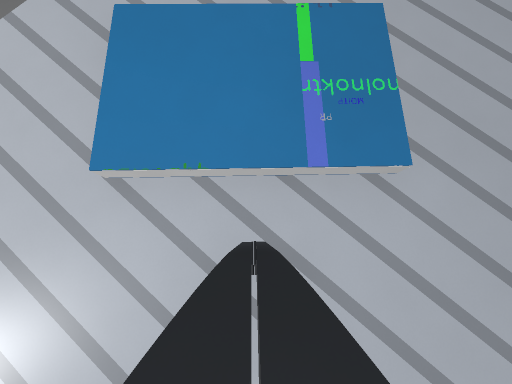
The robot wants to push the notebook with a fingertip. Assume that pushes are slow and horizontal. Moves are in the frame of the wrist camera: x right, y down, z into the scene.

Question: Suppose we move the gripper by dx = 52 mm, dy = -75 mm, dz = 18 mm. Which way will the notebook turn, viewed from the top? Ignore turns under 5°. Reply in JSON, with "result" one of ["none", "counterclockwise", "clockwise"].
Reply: {"result": "counterclockwise"}
